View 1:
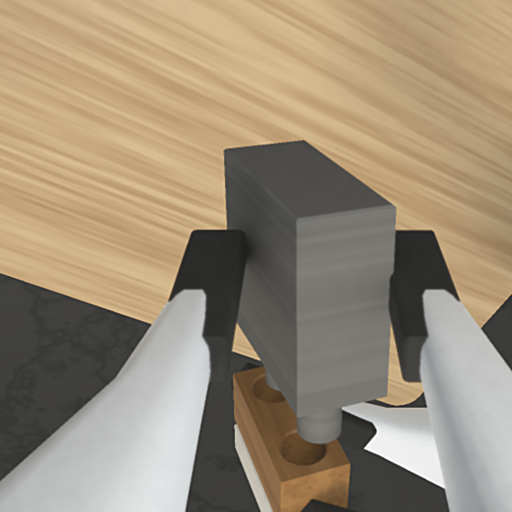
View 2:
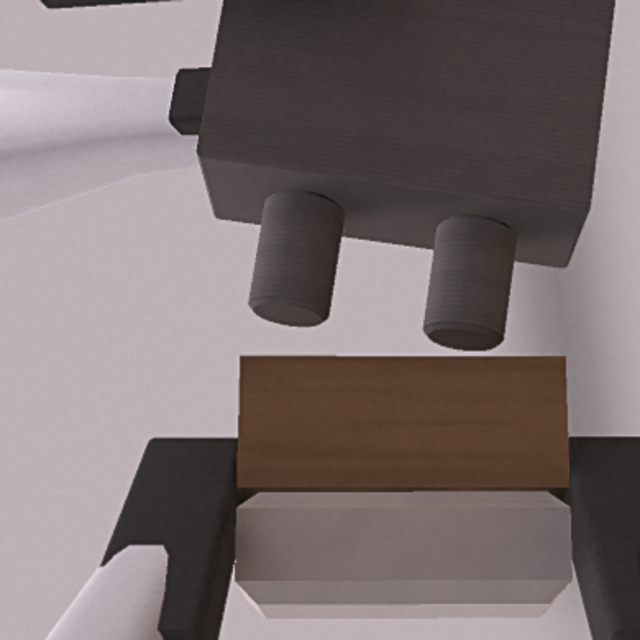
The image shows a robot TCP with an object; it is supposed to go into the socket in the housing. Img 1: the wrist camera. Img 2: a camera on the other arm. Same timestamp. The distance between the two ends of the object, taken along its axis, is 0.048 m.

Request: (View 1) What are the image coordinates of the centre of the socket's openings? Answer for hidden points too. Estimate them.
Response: (287, 415)
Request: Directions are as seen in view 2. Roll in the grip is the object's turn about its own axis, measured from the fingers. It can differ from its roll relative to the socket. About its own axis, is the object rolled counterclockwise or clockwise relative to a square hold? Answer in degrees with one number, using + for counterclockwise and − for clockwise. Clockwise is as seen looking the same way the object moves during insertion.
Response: 22
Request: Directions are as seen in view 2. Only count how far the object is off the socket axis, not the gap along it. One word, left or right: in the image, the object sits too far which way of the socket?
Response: left
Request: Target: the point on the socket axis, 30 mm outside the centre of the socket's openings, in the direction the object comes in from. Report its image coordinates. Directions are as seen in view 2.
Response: (401, 106)
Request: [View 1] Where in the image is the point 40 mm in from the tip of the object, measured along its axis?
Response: (301, 216)
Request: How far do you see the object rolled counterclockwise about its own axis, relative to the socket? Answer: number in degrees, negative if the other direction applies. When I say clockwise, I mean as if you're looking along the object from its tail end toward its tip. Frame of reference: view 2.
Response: 1
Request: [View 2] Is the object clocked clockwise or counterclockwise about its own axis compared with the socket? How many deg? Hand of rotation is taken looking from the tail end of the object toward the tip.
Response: counterclockwise, 1°
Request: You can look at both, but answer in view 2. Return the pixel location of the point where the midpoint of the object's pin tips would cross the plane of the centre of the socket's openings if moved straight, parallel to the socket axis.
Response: (375, 371)
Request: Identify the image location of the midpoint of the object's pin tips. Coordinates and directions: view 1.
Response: (301, 405)
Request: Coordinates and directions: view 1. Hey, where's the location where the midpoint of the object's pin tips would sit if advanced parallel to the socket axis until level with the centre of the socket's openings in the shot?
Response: (301, 422)
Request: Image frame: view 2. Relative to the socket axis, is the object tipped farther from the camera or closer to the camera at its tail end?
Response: closer
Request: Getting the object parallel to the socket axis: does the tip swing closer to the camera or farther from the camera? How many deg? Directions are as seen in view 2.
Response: closer, 2°
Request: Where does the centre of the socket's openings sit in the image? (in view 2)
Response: (402, 376)
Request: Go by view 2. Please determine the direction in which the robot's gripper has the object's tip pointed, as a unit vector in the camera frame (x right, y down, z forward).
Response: [-0.13, 0.97, -0.19]
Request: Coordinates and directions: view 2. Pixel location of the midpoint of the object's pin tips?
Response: (375, 328)
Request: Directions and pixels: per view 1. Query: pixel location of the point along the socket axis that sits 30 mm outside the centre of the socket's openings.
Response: (289, 293)
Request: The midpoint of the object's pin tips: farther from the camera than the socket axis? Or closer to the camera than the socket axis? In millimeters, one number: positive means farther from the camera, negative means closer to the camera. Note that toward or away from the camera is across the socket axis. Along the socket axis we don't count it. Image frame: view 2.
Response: -1.9
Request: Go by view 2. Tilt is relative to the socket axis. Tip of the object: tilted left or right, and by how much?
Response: Left by 8°
